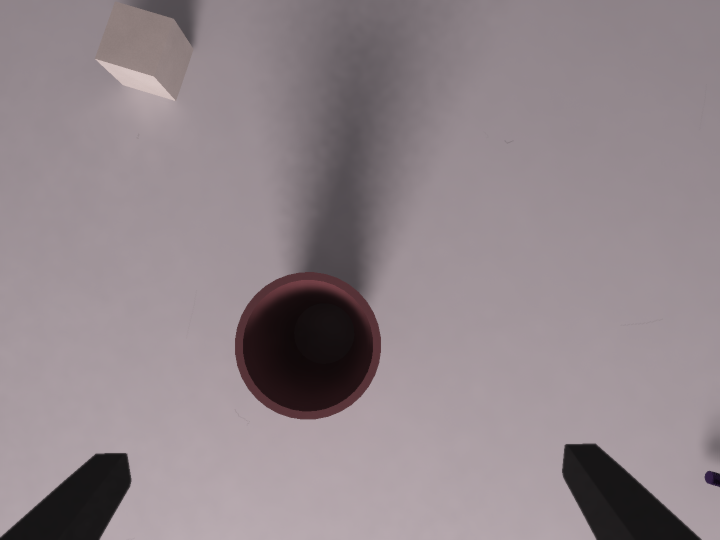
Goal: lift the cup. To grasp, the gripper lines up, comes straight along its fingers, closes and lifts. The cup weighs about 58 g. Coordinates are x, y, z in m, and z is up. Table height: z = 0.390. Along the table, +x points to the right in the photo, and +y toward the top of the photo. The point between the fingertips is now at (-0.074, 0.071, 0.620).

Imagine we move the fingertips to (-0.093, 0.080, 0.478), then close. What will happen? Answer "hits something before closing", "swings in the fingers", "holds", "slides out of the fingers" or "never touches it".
holds

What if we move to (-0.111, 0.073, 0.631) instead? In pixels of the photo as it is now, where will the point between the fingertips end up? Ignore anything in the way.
(130, 468)

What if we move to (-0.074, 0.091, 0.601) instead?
(348, 350)

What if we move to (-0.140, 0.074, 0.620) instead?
(10, 442)

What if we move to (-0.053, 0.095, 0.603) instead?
(435, 333)
